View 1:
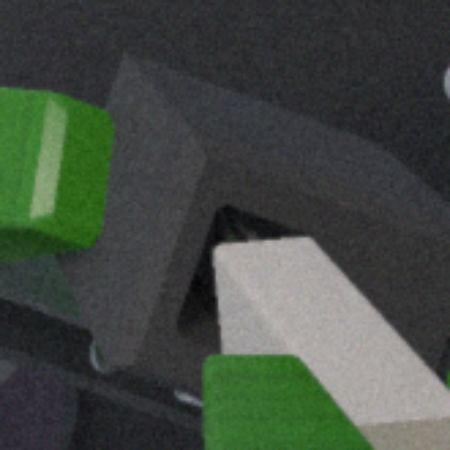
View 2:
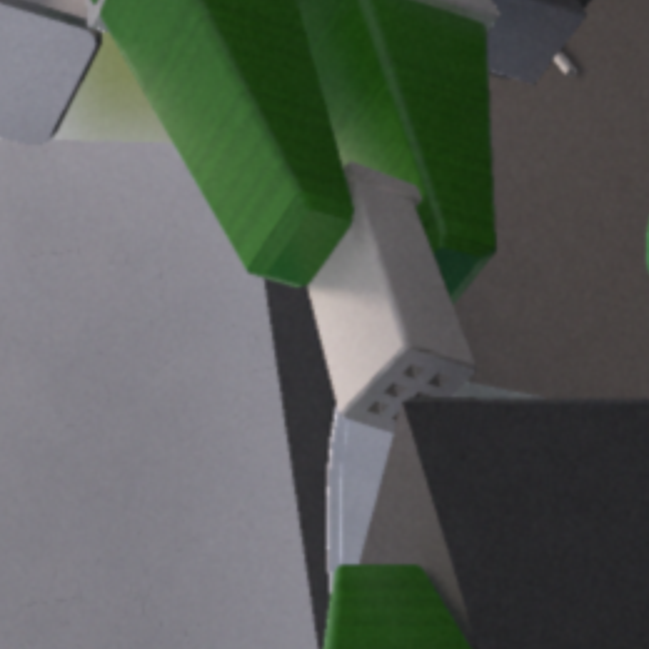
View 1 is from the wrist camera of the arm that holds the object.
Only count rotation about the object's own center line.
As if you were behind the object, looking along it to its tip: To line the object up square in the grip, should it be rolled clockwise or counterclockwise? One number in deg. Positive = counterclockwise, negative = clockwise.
-5

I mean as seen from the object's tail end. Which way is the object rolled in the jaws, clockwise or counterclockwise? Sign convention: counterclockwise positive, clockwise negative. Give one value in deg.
5
